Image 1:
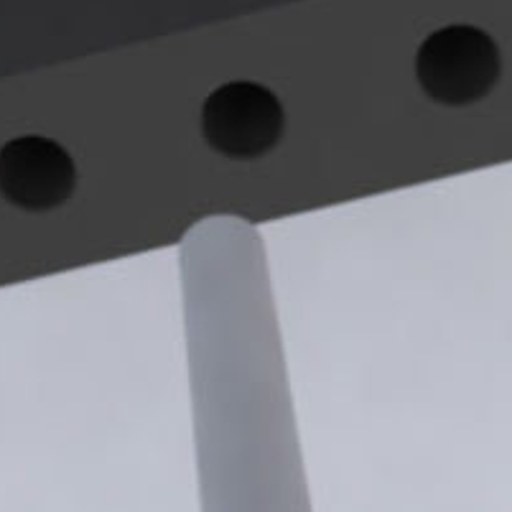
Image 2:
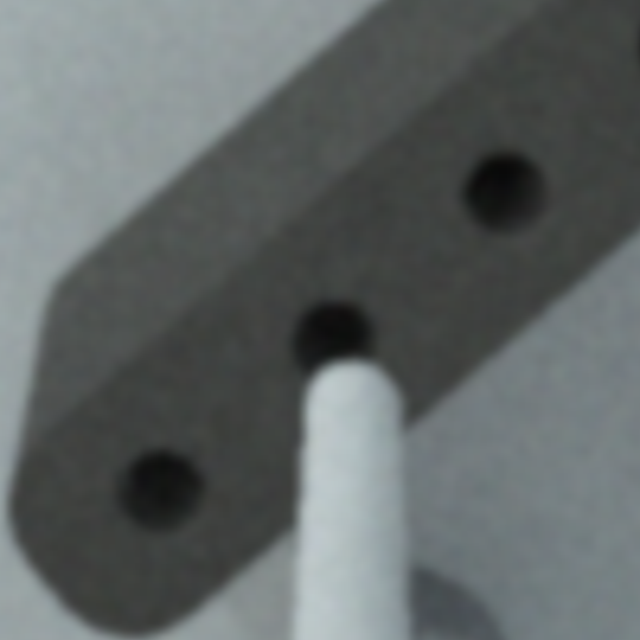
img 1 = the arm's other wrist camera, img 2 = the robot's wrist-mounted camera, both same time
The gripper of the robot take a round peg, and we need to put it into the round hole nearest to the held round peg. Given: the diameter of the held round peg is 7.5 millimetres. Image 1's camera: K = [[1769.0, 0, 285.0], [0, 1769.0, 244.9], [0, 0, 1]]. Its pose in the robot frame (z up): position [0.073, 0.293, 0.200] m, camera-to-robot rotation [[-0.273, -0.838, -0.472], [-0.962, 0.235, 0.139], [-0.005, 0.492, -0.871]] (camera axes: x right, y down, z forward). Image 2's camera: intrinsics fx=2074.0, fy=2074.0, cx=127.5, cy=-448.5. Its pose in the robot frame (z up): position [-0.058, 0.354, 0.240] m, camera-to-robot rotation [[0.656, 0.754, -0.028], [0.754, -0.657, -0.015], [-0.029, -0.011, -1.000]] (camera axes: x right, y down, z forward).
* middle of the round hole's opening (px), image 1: (242, 120)
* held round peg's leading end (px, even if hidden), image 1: (221, 249)
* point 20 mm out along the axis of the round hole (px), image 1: (235, 220)
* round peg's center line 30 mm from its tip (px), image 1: (248, 450)
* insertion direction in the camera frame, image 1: [0.01, -0.49, 0.87]
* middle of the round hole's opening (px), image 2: (335, 345)
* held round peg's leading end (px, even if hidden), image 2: (354, 403)
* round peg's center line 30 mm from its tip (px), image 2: (351, 603)
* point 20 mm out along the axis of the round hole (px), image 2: (352, 435)
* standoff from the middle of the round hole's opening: 20.5 mm
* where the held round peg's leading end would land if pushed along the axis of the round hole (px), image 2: (336, 314)
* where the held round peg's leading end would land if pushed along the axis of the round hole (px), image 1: (229, 143)
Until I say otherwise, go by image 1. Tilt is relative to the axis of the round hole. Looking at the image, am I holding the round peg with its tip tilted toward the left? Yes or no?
Yes
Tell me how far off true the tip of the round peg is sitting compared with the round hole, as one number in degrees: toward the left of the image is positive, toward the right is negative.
5.7°
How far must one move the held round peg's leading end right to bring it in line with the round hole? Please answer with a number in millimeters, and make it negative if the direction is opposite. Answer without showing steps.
+1.1
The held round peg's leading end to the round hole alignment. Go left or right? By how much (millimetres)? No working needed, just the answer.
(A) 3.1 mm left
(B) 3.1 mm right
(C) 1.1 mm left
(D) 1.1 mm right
D
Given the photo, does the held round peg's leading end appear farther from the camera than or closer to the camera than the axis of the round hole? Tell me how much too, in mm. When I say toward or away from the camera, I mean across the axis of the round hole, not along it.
farther, 2.6 mm
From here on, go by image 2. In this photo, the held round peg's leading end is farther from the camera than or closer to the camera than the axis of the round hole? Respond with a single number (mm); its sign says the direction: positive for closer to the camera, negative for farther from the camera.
+2.7
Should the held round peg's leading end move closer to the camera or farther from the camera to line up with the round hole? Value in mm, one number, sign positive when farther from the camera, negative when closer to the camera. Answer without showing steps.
+2.7
